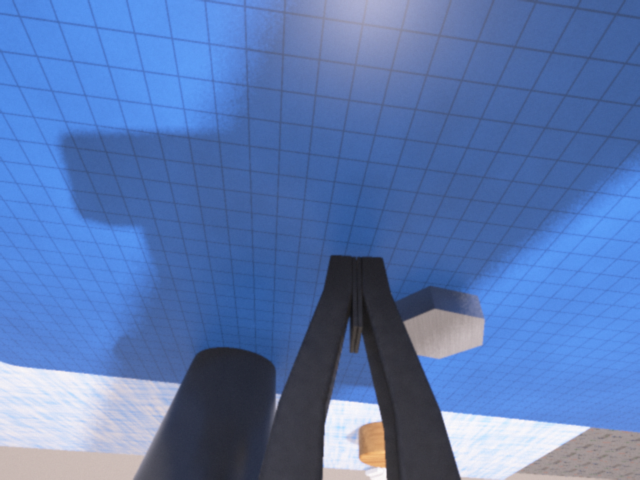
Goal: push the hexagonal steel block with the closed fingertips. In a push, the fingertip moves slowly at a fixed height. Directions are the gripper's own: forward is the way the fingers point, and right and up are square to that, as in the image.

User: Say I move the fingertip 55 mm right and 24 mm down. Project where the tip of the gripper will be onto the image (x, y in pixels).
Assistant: (468, 309)

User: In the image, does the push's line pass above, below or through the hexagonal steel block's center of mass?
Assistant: Above it

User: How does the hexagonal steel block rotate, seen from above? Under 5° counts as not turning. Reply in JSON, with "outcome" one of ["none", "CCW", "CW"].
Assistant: {"outcome": "CW"}
